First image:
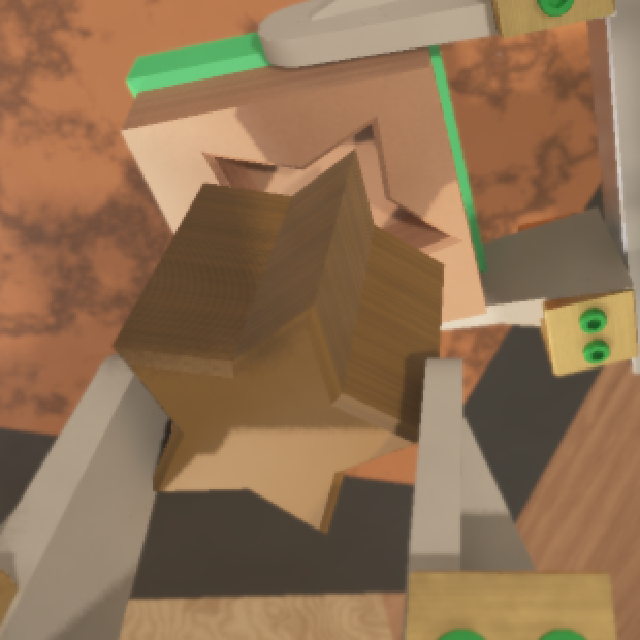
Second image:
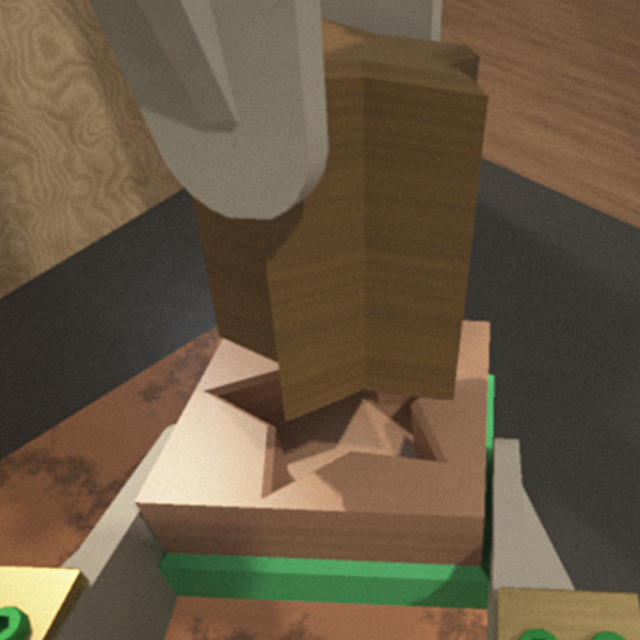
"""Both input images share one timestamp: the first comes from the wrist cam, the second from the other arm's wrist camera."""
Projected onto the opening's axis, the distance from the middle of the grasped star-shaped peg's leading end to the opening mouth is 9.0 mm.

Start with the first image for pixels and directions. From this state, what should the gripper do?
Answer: Swing the grasped star-shaped peg's rear end 7 degrees to the right and 3 degrees away from the viewer, pivoting on its leading end. Roll it 3 degrees clockwise, as seen from its rear end. Shift the grasped star-shaped peg 0.9 mm to the right and 2.5 mm away from the viewer. Then guide it straight in.

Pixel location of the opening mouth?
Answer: (325, 233)

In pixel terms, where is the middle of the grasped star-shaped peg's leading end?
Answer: (319, 252)

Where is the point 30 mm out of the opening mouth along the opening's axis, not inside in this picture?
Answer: (320, 359)

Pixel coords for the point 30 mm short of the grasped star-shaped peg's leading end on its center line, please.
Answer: (282, 382)

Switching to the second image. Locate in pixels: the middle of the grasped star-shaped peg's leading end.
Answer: (351, 353)

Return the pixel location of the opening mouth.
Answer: (341, 397)

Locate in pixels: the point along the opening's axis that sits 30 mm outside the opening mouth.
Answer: (308, 218)

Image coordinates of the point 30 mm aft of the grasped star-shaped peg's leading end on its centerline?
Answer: (345, 138)

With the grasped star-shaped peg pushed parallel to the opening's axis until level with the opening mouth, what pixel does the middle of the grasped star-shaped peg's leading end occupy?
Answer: (357, 397)

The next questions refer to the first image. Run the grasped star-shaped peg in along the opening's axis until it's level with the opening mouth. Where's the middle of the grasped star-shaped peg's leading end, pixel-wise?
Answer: (320, 219)
